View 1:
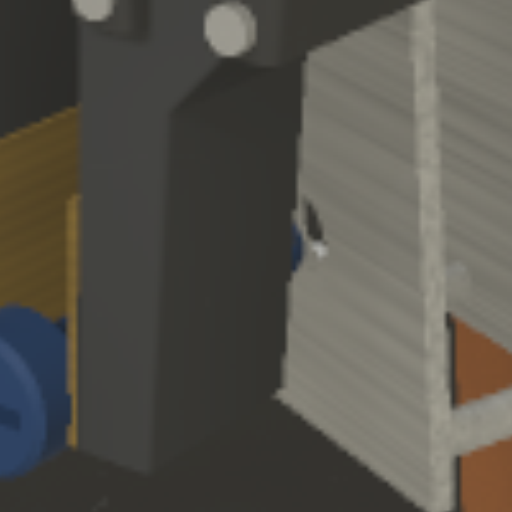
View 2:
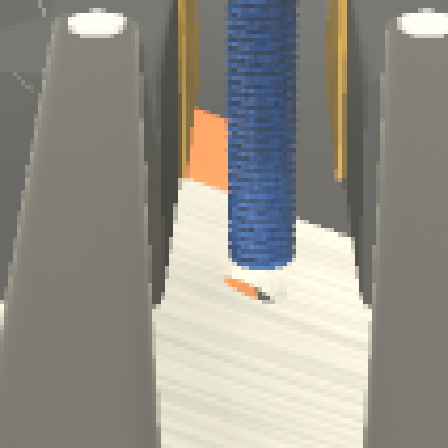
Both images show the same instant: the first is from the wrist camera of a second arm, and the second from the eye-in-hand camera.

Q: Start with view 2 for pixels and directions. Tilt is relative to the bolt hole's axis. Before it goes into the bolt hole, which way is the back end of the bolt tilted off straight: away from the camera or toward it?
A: The back end is tilted 9° toward the camera.

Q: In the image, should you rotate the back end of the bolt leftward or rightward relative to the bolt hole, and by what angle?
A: Rightward, 23°
